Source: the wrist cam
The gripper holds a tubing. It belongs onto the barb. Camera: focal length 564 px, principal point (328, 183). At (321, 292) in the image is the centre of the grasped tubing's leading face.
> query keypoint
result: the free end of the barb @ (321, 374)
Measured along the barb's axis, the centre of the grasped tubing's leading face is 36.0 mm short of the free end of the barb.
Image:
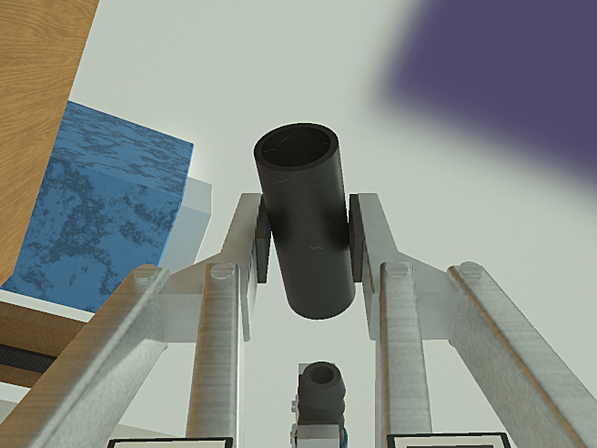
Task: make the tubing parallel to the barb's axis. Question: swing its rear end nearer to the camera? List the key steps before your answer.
If it were straight, the tubing would be seen about 54° from end-on
It's seen about 42° from end-on
Its rear end leans 54 - 42 = 12° nearer to the camera, so its leading end points further from the camera
Answer: no
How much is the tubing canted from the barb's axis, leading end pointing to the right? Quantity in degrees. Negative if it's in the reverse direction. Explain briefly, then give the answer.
Leading end at (321, 292)
50 mm back along its center line: (296, 147)
If it were straight, that would be at (322, 125)
The difference has a component of 25.3 px to the left
At about 4.2 px/mm, that's 25.3 / 4.2 = 6.0 mm
Its rear end leans asin(6.0 / 50) = 7° that way, so its leading end points to the right
Answer: +7
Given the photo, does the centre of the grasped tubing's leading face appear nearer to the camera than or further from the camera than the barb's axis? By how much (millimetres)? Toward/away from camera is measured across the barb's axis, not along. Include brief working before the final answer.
Leading end at (321, 292), barb at (321, 374)
Gap along the axis ≈ 36.0 mm
Pushed straight on, it lands at (320, 387)
Its miss has a component of 12.8 px nearer to the camera
Scale that way ≈ 2.35 px/mm
Offset = 12.8 / 2.35 = 5.4 mm
Answer: 5.4 mm nearer
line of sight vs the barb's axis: 46°
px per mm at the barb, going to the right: 3.1
